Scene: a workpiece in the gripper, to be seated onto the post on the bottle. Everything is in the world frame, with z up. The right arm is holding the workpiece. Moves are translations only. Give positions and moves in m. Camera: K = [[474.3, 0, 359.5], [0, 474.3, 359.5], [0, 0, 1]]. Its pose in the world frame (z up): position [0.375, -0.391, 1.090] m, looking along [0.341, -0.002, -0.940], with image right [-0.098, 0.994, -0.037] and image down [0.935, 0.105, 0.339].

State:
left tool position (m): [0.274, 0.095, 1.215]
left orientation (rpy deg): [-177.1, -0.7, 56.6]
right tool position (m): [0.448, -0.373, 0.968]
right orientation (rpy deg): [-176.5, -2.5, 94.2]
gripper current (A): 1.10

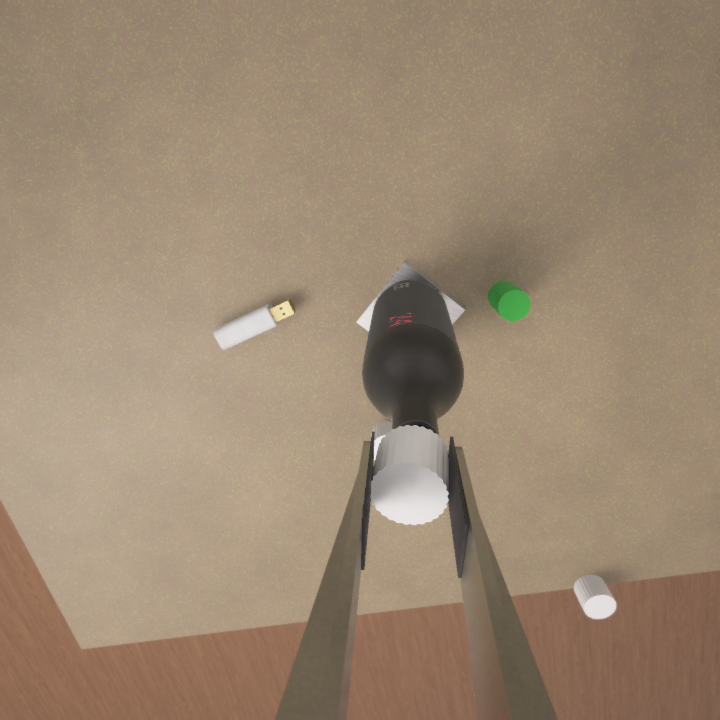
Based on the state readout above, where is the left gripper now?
[0.274, 0.095, 1.215]
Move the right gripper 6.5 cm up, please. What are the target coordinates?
[0.448, -0.373, 1.033]
